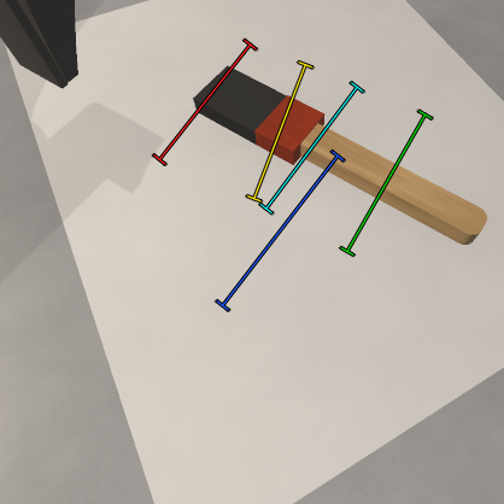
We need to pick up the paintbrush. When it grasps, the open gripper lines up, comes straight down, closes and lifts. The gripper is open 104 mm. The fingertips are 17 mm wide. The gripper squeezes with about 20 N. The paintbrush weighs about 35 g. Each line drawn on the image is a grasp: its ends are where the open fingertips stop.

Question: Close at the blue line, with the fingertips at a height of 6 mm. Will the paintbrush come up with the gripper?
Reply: No
